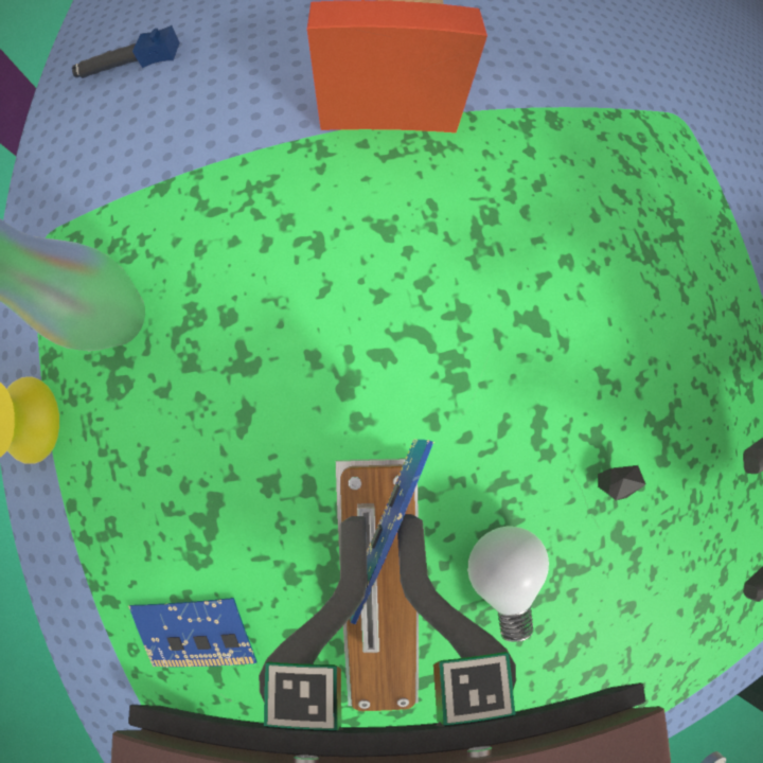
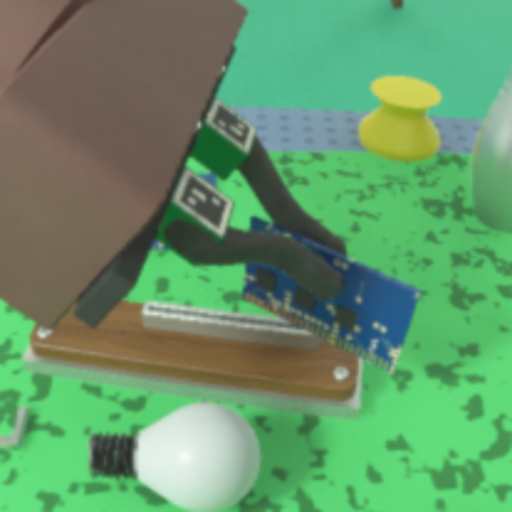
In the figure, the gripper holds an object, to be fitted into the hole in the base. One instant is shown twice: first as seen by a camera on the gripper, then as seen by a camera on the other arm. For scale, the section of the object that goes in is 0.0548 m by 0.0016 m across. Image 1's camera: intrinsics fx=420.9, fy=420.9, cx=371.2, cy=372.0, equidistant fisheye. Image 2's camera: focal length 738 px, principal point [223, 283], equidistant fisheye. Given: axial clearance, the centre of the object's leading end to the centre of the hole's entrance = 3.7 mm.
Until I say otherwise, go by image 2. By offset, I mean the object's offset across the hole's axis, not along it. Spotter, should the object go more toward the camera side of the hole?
No
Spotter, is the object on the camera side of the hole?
Yes
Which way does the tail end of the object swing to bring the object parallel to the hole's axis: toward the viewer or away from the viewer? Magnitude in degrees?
0°
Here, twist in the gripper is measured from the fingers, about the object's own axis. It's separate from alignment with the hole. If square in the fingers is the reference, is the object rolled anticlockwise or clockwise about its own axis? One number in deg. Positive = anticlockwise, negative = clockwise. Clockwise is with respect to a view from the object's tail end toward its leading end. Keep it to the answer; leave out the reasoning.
-24
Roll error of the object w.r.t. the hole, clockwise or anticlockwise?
Clockwise
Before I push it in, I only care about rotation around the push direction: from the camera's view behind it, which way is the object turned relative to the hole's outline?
Clockwise
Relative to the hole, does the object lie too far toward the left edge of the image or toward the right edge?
It lies too far toward the right edge.
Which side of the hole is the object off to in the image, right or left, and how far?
Right, 27.4 mm
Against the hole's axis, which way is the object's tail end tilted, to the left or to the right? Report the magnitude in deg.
3° right
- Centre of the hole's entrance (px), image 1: [368, 585]
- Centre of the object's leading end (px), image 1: [385, 514]
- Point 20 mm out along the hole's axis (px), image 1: [369, 609]
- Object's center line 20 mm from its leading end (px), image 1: [388, 526]
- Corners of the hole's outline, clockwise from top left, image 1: [363, 513], [369, 513], [373, 648], [368, 648]
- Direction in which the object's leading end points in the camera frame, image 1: [-0.02, 0.15, 0.99]
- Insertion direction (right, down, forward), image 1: [-0.02, 0.10, 0.99]
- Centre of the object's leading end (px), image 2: [316, 334]
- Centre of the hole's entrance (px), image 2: [231, 317]
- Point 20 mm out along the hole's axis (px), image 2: [233, 271]
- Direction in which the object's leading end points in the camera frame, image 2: [-0.06, 0.74, 0.67]
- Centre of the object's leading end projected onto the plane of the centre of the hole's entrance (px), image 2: [315, 342]
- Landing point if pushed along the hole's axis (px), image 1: [384, 511]
